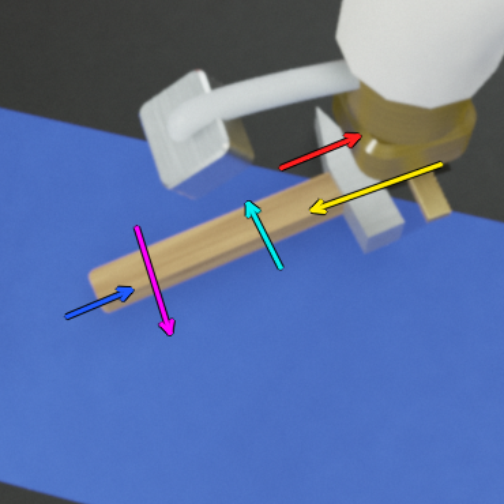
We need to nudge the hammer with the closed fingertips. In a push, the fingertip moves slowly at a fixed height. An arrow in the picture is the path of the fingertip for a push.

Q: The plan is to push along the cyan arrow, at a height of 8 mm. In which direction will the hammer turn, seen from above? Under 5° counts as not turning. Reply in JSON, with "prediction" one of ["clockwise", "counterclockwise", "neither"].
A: {"prediction": "clockwise"}
